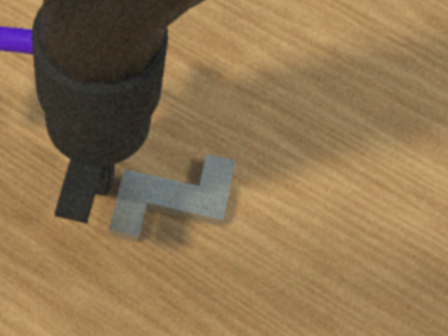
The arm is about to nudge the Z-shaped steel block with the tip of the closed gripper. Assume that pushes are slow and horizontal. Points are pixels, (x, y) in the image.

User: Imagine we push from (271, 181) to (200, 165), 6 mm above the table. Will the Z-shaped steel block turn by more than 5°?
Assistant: Yes.
